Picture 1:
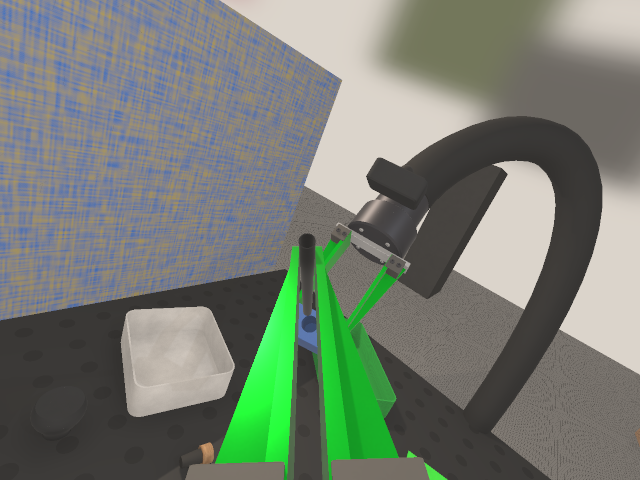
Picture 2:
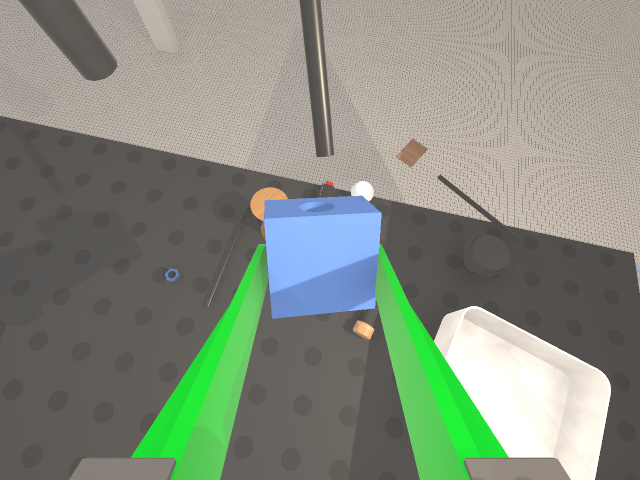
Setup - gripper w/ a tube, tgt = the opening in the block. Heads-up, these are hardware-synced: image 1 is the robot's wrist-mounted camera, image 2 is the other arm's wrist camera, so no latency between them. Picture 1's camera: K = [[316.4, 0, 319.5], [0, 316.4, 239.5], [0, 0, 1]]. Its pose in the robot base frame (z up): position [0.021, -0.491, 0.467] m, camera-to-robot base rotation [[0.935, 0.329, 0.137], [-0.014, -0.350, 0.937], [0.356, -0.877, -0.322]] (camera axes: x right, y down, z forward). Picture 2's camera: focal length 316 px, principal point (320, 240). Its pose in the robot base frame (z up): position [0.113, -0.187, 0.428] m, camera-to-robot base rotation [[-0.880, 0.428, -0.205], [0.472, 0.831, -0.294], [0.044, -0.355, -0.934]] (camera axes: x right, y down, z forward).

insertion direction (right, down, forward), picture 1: [0.04, 0.47, 0.88]

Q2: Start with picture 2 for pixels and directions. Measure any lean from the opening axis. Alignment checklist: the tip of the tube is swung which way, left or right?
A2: right

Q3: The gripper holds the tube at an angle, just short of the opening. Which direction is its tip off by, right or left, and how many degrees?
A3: Right, 6 degrees
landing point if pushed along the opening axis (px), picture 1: (309, 318)
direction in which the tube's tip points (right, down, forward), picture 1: [-0.04, 0.41, 0.91]
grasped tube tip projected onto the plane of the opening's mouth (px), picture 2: (325, 209)
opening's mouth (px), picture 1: (309, 324)
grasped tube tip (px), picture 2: (325, 155)

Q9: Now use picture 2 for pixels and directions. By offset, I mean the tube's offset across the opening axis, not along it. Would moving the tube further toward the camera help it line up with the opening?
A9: No

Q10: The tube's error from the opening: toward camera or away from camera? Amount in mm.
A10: Toward camera, 4.0 mm.
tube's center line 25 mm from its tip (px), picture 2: (318, 88)
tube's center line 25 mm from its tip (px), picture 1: (307, 305)
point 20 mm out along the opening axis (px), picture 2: (316, 161)
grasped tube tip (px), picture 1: (307, 311)
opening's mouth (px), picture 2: (317, 206)
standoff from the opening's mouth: 23.0 mm
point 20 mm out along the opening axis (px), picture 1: (308, 318)
